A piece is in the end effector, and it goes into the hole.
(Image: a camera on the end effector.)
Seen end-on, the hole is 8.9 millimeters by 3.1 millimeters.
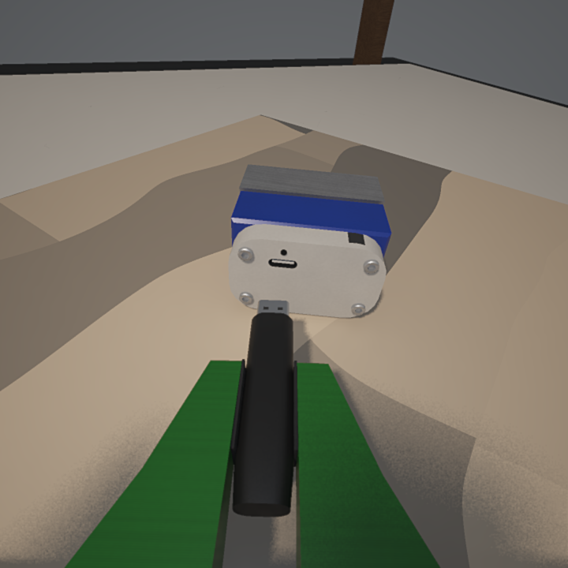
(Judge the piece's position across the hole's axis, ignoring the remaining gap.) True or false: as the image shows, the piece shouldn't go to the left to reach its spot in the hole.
True
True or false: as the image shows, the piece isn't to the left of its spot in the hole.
False
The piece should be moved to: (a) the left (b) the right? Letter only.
b
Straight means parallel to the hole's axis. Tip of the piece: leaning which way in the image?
Left
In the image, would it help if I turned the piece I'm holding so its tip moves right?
Yes
